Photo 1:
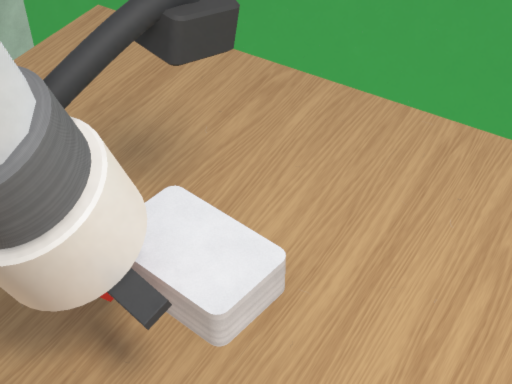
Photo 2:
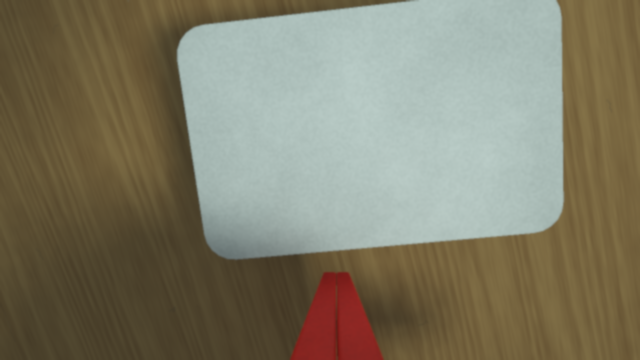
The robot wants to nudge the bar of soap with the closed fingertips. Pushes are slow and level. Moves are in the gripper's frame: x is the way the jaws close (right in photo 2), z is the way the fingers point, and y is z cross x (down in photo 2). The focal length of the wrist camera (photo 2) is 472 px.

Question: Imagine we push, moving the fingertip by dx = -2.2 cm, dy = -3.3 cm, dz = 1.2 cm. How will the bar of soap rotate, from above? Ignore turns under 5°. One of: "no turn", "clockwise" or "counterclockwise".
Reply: clockwise
